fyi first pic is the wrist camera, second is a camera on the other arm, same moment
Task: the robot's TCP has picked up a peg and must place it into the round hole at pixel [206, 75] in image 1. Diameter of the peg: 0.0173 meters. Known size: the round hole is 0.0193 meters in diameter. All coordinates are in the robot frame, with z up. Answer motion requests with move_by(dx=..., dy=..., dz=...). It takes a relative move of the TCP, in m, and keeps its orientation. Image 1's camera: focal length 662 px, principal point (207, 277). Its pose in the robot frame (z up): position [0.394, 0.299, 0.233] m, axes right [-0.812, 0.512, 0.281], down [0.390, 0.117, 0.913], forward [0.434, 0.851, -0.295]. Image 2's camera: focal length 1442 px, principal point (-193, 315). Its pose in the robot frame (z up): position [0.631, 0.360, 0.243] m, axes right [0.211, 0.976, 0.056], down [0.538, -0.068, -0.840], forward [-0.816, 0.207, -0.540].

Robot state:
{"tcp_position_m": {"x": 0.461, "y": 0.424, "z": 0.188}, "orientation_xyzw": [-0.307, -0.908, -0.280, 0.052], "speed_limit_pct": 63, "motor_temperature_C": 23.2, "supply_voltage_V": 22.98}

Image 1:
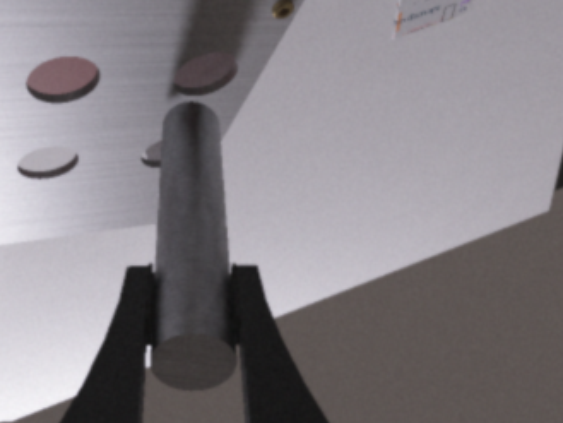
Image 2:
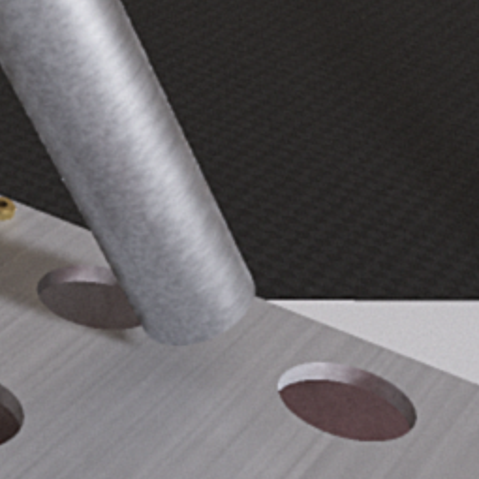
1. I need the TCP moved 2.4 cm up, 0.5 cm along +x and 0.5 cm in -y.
move_by(dx=0.005, dy=-0.005, dz=0.024)
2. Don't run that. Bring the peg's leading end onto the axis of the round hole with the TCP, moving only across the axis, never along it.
move_by(dx=-0.014, dy=-0.009, dz=0.000)
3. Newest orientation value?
[-0.307, -0.908, -0.280, 0.052]
